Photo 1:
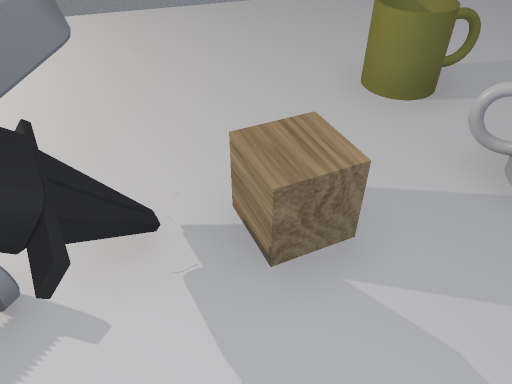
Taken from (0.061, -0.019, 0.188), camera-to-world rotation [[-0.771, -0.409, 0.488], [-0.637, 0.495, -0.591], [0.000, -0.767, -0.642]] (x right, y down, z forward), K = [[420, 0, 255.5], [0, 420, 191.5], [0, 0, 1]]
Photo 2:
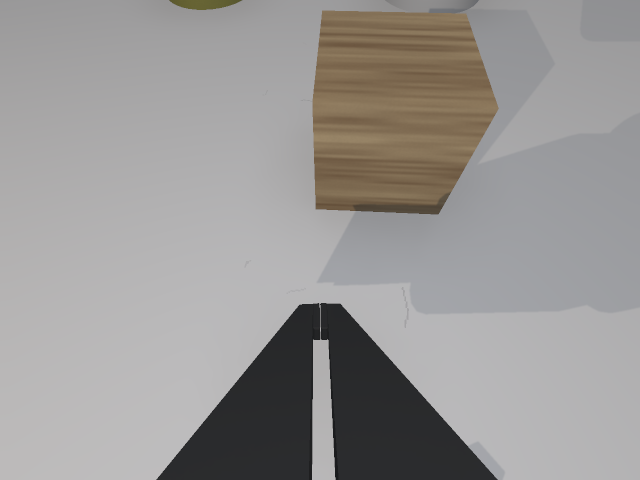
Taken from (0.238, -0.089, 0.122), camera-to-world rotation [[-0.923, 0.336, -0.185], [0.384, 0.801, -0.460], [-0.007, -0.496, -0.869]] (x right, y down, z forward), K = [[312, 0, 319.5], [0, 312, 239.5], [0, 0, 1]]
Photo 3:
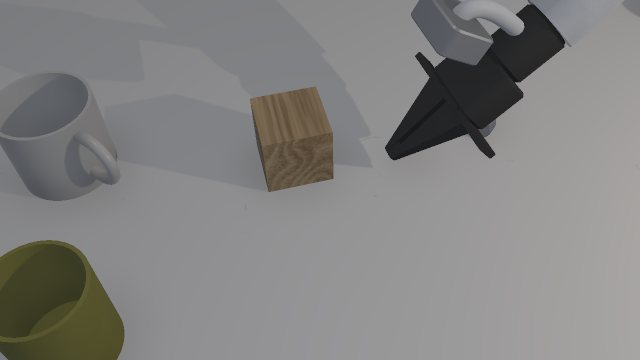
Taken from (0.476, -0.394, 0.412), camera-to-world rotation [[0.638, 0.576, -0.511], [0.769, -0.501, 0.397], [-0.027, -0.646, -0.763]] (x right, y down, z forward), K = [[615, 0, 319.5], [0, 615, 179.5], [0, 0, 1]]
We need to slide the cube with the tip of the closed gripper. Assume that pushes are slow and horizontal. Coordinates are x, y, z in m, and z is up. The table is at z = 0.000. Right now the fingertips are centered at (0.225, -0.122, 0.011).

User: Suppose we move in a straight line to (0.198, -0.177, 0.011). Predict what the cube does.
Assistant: It slides, and turns clockwise by about 10° (seen from above).

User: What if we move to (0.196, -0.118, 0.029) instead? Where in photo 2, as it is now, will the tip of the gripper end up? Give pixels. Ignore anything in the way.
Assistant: (407, 266)

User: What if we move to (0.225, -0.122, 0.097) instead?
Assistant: (315, 101)
